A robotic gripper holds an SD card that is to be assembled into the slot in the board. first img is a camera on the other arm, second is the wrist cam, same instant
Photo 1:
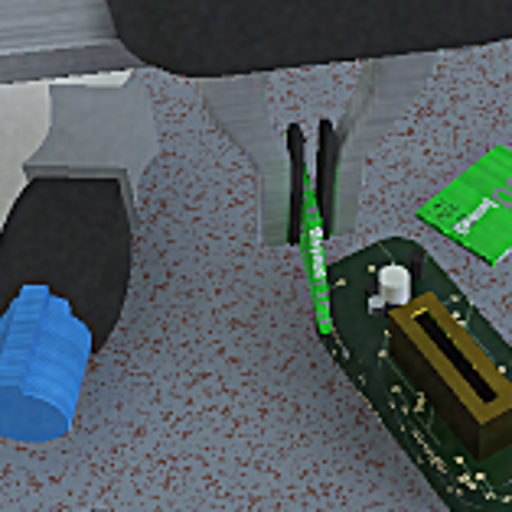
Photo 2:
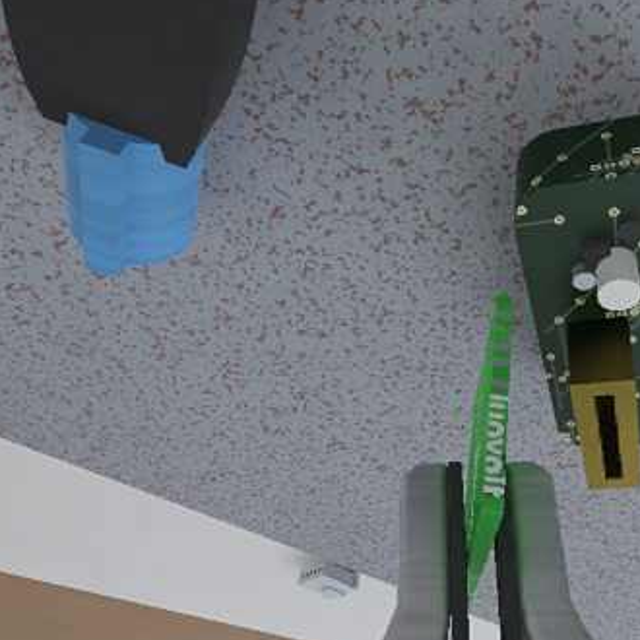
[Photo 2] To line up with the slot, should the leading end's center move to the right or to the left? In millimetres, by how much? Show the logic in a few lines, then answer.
Leading end at x=491, y=353, slot at x=609, y=440
Gap along the axis ≈ 2.4 mm
Pushed straight in, it lands at x=492, y=341
Its miss has a component of 113.8 px to the left
Scale that way ≈ 6.35 px/mm
Offset = 113.8 / 6.35 = 17.9 mm
Answer: Right, 17.9 mm

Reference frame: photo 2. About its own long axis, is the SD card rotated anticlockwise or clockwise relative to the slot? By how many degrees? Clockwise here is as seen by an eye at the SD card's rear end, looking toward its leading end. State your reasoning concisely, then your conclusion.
Across its leading end, its midline runs from x=484, y=352 to x=499, y=354
Matched to the slot, that would run from x=484, y=354 to x=499, y=353
So it's rolled about 20° clockwise
Answer: Clockwise, 20 degrees

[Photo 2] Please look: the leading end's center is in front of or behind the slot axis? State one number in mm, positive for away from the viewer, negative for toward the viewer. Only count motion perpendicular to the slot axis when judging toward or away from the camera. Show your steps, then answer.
Photo 2: leading end at x=491, y=353, slot at x=609, y=440
Photo 1: leading end at x=314, y=287, slot at x=454, y=354
Let g be the gap along the axis, d the offset away from photo 2's camera, and s the offset to the right in photo 2
s ≈ -17.9 mm
In photo 2 it looks -13.3 mm out along the axis: 0.83 g + 0.56 d + 0.05 s = -13.3
In photo 1 it looks 11.9 mm out along the axis: 0.59 g - 0.7 d + 0.41 s = 11.9
Solving: g = 2.3 mm, d = -25.6 mm
Answer: -25.6

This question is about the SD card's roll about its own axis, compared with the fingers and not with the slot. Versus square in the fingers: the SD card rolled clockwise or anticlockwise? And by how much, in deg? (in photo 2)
Clockwise, 6 degrees

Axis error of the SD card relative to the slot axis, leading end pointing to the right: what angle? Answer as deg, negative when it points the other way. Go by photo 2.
0

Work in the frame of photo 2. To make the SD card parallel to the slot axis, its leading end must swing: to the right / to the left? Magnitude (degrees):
0 degrees
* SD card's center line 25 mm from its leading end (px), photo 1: x=305, y=200
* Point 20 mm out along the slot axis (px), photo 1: x=458, y=289
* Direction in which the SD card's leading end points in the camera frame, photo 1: [-0.02, 0.63, 0.78]
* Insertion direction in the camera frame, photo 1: [-0.03, 0.62, 0.78]
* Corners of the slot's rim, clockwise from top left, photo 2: x=594, y=397, x=613, y=395, x=621, y=478, x=605, y=479
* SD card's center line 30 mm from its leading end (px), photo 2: x=478, y=546
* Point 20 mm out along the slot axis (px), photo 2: x=618, y=550
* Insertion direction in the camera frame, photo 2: [0.09, -0.75, 0.66]
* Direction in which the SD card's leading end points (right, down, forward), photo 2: [0.09, -0.74, 0.67]
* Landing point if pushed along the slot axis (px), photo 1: x=315, y=294
